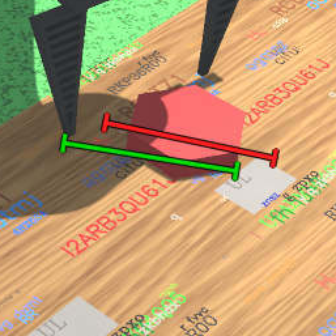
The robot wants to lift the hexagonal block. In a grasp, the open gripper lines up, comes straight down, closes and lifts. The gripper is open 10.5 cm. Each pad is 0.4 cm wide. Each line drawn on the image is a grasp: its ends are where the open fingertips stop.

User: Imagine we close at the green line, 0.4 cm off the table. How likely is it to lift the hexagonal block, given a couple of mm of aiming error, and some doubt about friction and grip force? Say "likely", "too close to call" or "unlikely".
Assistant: unlikely
